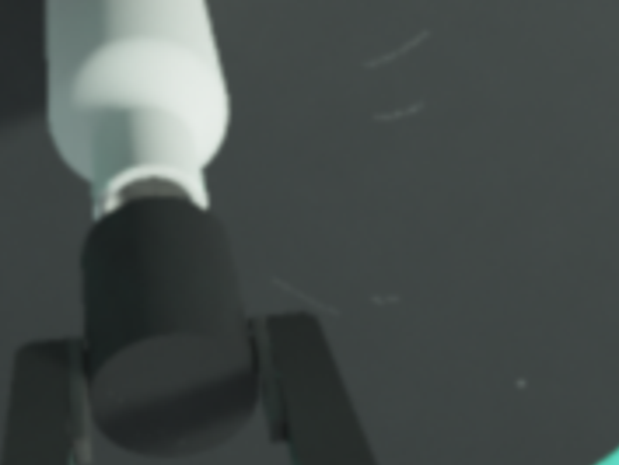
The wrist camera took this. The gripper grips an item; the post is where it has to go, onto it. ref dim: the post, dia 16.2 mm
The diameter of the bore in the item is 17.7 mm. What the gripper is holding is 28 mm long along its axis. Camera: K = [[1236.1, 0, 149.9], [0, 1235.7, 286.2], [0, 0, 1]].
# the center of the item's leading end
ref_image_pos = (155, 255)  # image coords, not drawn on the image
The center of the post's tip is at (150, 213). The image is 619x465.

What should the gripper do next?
It's lined up and straight, so slide it straight on.
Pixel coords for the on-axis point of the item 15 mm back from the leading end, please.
(164, 326)
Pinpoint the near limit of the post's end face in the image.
(144, 167)
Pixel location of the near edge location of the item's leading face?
(148, 194)
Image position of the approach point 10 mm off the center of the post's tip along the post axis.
(156, 255)
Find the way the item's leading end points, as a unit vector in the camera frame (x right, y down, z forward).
[-0.07, -0.63, 0.77]
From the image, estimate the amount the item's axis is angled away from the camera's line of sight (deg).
38
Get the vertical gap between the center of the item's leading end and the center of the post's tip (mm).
9.9
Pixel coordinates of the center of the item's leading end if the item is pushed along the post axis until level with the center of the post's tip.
(150, 213)
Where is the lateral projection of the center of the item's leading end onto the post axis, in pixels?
(155, 255)
